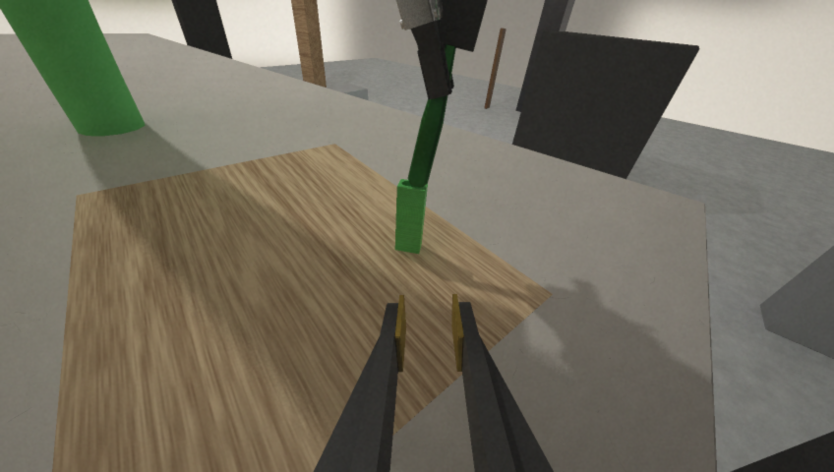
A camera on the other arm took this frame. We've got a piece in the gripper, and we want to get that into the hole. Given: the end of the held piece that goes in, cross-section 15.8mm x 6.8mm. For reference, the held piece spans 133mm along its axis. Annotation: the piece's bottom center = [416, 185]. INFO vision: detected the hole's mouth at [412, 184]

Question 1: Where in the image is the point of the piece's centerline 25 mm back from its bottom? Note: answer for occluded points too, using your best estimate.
[424, 152]
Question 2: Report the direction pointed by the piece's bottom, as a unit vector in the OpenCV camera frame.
[-0.24, 0.90, 0.37]
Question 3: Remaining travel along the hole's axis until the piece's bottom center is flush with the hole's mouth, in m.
0.001 m
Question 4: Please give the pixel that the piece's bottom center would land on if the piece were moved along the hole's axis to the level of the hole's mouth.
[416, 187]
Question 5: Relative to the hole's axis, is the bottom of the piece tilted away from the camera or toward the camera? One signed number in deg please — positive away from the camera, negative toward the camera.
-16
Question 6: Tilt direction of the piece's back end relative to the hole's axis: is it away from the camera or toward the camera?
Away
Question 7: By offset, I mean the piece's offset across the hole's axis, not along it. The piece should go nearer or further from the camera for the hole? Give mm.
Further, 4 mm.
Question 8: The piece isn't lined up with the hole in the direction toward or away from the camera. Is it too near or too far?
Too near
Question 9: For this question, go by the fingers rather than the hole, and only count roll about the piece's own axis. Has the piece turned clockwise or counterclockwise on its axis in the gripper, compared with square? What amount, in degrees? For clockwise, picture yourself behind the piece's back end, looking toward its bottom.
1° clockwise
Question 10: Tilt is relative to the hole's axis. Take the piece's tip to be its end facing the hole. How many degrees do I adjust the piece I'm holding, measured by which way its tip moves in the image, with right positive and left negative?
9°
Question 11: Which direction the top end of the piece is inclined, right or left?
It is inclined to the right.
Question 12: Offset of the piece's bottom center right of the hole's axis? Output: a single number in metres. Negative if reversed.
+0.003
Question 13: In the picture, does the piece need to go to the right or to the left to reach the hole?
It needs to go to the left.
